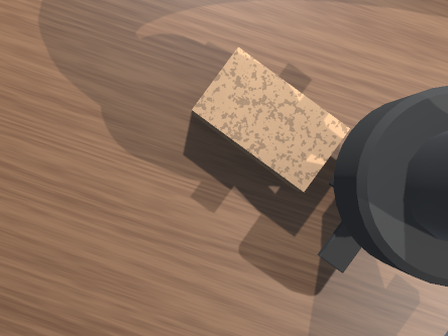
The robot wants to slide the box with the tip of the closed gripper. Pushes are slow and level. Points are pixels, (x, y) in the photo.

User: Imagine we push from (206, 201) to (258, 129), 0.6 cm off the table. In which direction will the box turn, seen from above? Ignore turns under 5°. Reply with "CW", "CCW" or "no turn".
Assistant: no turn

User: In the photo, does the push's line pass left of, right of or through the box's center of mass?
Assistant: Through it

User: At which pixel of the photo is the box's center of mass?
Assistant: (268, 120)
